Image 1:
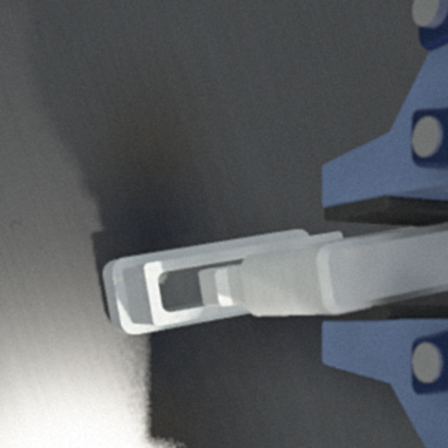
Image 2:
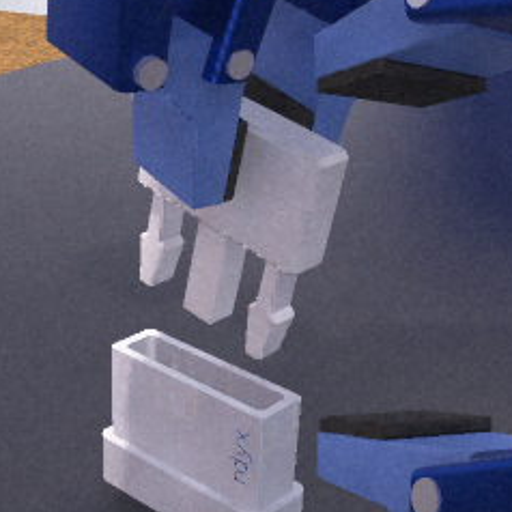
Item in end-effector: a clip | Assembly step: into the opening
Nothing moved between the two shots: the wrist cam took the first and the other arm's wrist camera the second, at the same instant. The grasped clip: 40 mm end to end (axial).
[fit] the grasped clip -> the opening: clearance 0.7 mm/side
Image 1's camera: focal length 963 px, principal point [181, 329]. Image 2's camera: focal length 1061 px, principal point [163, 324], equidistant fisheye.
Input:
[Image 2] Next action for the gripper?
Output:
Tilt the clip's back end 8.1° left and 8.6° away from the camera, pivoting on its leading end. Move the clip 0.5 mm left. Then push it straight in.
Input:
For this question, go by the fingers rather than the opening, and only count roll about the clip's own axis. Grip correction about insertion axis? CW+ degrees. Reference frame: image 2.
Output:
+10.4°
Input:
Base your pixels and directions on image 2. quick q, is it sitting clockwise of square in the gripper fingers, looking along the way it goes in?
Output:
no
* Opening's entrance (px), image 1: [250, 277]
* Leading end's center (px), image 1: [277, 274]
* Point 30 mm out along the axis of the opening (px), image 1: [314, 271]
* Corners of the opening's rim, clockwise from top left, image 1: [156, 273], [333, 242], [339, 281], [163, 314]
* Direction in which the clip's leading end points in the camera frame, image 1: [-0.45, 0.00, 0.89]
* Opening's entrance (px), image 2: [202, 370]
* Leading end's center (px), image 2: [207, 312]
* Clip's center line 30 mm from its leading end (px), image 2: [237, 164]
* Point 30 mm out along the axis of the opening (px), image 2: [207, 218]
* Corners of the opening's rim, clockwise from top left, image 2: [123, 346], [150, 334], [287, 396], [261, 411]
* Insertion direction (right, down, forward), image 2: [-0.01, 0.90, 0.44]
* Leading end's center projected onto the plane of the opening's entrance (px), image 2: [205, 371]
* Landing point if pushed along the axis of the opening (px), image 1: [253, 276]
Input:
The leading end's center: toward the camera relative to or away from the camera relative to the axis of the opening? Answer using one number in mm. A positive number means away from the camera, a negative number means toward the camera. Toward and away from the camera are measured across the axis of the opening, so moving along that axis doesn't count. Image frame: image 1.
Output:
+0.7
